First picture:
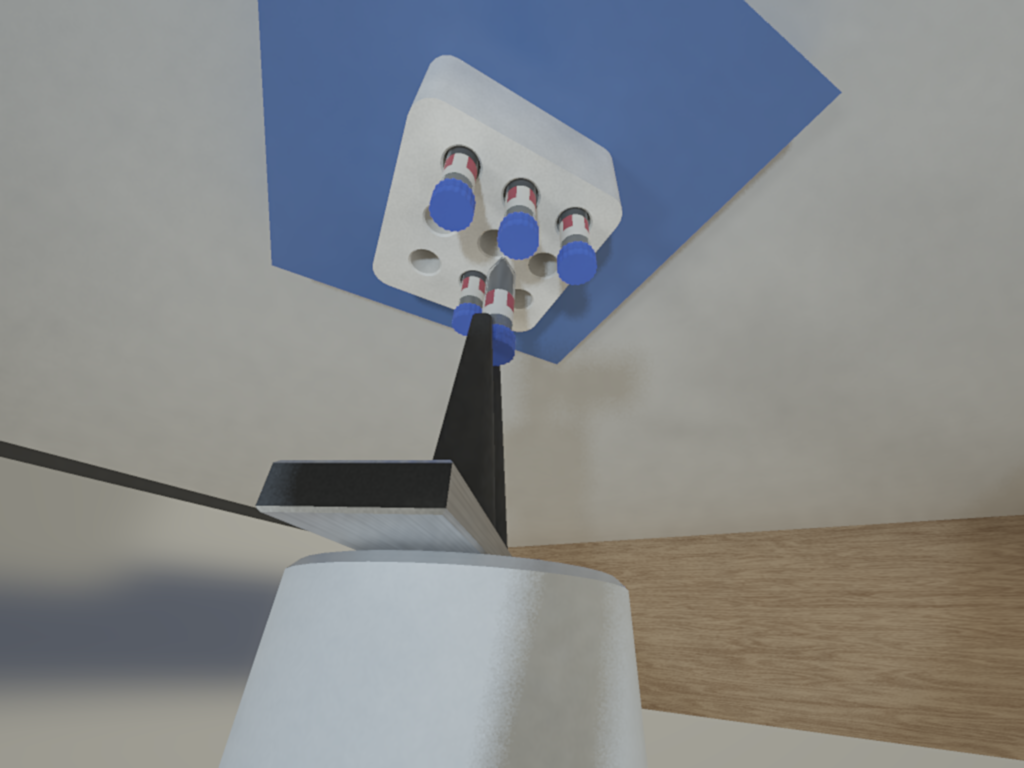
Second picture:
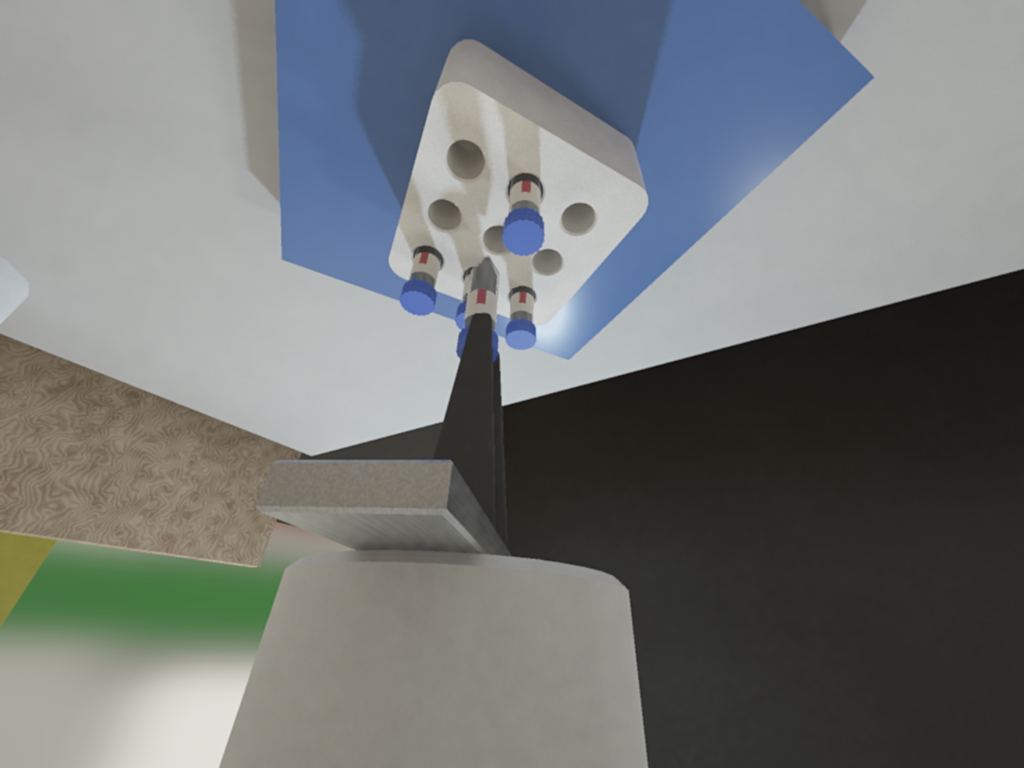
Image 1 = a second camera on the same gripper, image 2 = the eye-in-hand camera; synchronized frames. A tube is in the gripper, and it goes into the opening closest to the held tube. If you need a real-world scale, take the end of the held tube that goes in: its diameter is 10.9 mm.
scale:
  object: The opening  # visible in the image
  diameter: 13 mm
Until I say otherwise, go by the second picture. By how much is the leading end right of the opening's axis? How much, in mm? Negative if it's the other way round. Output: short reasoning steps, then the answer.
Leading end at (487, 258), opening at (498, 240)
Gap along the axis ≈ 9.8 mm
Pushed straight in, it lands at (488, 242)
Its miss has a component of 9.6 px left
Scale that way ≈ 2.49 px/mm
Offset = 9.6 / 2.49 = 3.9 mm
Final answer: -3.9

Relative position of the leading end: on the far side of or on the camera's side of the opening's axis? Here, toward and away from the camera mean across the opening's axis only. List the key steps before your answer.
The second picture: leading end at (487, 258), opening at (498, 240)
The first picture: leading end at (503, 259), opening at (494, 244)
Let g be the gap along the axis, d the offset away from the second picture's camera, and s the offset to the right in the second picture
s ≈ -3.9 mm
In the second picture it looks 6.8 mm out along the axis: 0.6 g + 0.8 d + 0.02 s = 6.8
In the first picture it looks 4.9 mm out along the axis: 0.6 g - 0.8 d = 4.9
Solving: g = 9.8 mm, d = 1.2 mm
Final answer: Far side
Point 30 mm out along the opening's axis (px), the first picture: (489, 296)
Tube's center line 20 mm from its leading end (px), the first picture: (499, 295)
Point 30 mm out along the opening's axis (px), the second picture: (493, 293)
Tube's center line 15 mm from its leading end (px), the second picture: (484, 285)
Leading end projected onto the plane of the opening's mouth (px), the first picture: (504, 243)
